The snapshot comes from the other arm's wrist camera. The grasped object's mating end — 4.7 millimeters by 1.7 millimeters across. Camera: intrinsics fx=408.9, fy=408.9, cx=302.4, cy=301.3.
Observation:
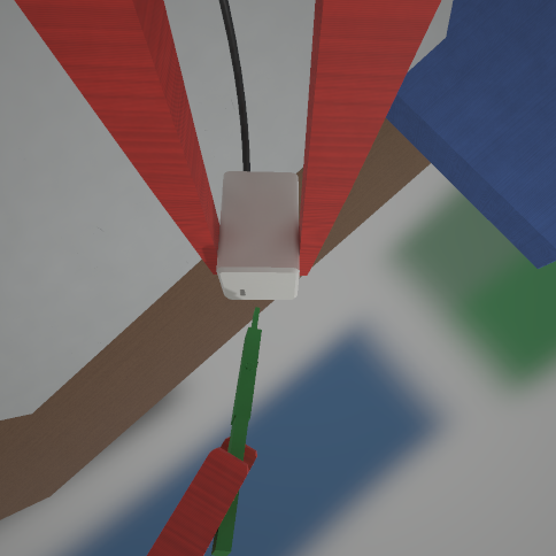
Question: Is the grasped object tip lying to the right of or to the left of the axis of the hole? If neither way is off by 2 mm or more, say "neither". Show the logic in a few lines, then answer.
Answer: Leading end at (256, 310), hole at (242, 292)
Gap along the axis ≈ 0.9 mm
Pushed straight in, it lands at (256, 308)
Its miss has a component of 15.0 px to the right
Scale that way ≈ 2.79 px/mm
Offset = 15.0 / 2.79 = 5.4 mm
So: Right

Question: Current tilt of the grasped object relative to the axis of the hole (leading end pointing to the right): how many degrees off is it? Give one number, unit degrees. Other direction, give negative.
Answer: 5

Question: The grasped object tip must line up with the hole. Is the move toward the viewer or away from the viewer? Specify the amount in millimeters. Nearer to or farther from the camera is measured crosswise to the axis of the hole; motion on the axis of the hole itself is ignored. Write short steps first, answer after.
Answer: Leading end at (256, 310), hole at (242, 292)
Gap along the axis ≈ 0.9 mm
Pushed straight in, it lands at (256, 308)
Its miss has a component of 15.4 px away from the viewer
Scale that way ≈ 1.06 px/mm
Offset = 15.4 / 1.06 = 14.5 mm
So: Toward, 14.5 mm

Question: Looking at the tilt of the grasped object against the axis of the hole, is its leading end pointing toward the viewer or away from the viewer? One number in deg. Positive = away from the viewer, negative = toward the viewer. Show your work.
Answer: If it were straight, the grasped object would be seen about 69° from end-on
It's seen about 51° from end-on
Its back end leans 69 - 51 = 18° toward the viewer, so its leading end points away from the viewer
So: 18

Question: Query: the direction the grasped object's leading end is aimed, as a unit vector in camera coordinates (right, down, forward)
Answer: [0.04, -0.76, 0.65]

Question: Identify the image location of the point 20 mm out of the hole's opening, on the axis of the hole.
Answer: (239, 349)
